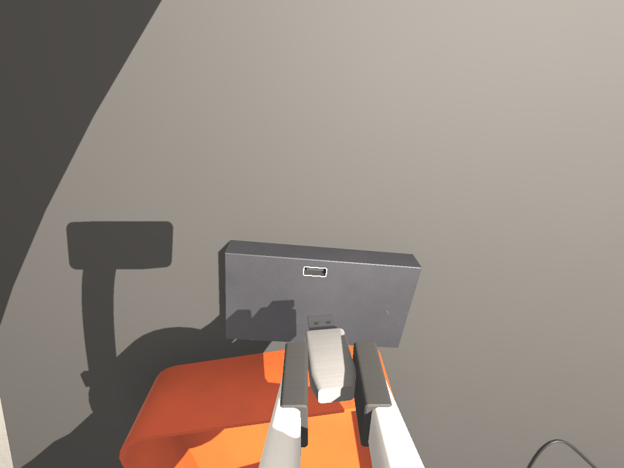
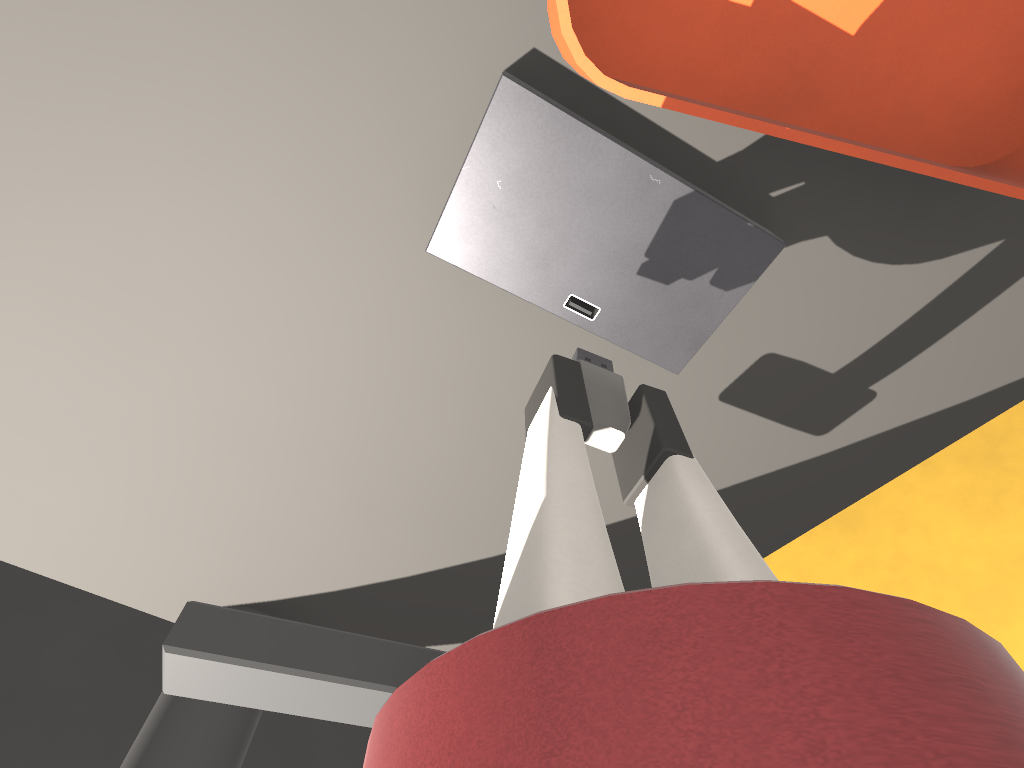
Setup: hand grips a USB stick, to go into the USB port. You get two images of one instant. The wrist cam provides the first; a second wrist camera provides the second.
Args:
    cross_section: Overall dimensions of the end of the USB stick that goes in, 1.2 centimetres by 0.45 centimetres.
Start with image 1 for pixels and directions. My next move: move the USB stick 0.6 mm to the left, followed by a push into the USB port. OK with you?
No. Swing the USB stick's tail end 5° to the left, pivoting on its tip. Turn it 6° clockwise, as seen from its tail end. Then make that move, and push it straight in.
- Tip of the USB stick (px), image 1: [320, 318]
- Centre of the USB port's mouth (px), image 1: [315, 271]
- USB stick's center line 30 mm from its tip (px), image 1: [331, 372]
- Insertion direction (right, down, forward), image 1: [-0.04, -0.42, 0.91]
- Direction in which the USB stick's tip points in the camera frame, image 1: [-0.12, -0.43, 0.90]
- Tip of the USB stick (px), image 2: [591, 359]
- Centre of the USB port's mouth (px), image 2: [582, 307]
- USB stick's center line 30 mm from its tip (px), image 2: [596, 414]
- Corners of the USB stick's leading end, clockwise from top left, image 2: [577, 346], [612, 360], [606, 372], [571, 358]
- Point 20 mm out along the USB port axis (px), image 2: [587, 332]
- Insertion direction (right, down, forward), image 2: [0.02, -0.56, 0.83]
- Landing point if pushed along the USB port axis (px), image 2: [580, 306]
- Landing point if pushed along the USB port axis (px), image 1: [316, 272]
